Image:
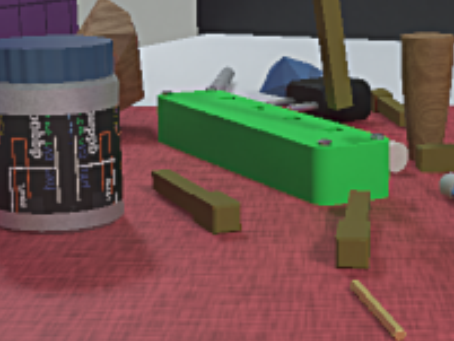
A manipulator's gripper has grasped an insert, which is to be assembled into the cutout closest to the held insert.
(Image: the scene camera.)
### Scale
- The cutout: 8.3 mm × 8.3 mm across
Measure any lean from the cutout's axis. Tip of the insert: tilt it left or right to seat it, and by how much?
Left by 8°
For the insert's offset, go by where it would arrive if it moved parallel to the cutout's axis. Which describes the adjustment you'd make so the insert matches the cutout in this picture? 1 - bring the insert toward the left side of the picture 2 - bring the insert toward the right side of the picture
1
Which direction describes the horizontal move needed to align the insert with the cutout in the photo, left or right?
Left
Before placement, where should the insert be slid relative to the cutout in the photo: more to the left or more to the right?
It should be slid more to the left.
